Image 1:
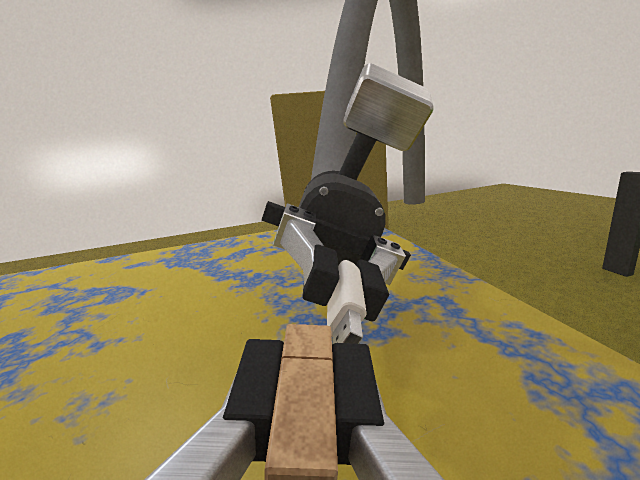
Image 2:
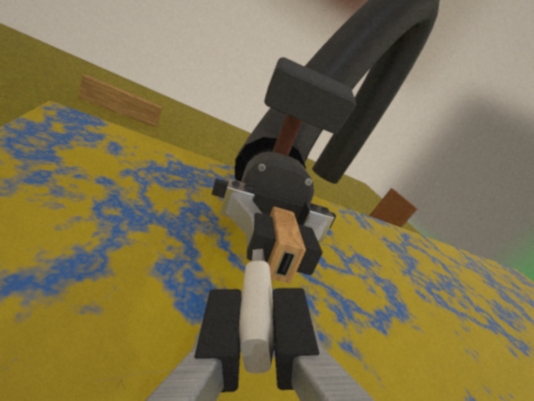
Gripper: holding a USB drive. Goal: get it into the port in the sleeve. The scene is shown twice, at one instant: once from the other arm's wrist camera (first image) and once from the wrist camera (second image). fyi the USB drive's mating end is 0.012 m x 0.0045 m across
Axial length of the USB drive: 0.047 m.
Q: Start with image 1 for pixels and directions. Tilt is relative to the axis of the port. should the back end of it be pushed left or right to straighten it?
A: left
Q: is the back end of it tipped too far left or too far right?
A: right
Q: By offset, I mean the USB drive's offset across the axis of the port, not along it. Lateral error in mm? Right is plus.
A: 13 mm
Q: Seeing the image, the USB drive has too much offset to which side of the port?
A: The right
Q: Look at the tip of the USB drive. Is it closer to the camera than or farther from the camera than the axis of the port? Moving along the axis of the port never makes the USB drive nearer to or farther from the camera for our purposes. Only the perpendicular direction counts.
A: Farther
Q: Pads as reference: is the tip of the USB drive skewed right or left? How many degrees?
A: 1.8° left
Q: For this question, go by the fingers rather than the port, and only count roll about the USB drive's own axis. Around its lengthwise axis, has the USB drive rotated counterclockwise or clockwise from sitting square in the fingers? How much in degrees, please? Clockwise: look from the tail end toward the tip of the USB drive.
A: 6.2° counterclockwise
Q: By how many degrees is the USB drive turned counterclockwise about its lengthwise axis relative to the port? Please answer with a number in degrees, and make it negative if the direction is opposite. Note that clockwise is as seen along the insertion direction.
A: 23.9
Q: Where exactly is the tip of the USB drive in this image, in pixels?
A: (347, 347)
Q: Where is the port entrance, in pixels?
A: (307, 351)
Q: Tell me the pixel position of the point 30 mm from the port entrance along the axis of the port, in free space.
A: (310, 296)
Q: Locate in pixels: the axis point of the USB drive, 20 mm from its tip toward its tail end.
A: (345, 309)
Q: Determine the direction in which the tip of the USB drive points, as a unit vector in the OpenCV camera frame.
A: [-0.04, 0.41, -0.91]
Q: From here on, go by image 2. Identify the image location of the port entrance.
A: (285, 264)
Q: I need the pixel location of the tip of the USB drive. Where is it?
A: (259, 260)
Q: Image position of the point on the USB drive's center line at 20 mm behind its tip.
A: (258, 291)
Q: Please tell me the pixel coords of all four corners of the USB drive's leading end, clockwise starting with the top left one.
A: (252, 249), (263, 248), (265, 271), (255, 272)
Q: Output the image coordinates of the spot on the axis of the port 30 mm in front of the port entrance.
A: (294, 315)
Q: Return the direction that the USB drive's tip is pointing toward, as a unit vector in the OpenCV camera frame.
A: [-0.01, -0.36, 0.93]
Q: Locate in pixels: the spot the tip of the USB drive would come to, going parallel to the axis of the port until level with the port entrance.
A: (259, 257)
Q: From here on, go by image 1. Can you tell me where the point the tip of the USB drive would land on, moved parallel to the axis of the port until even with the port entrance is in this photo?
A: (348, 352)
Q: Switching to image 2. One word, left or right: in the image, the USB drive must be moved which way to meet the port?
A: right
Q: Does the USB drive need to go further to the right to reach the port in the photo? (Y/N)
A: Y
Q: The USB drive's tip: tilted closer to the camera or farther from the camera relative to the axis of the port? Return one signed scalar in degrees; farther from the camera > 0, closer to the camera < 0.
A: 1.4
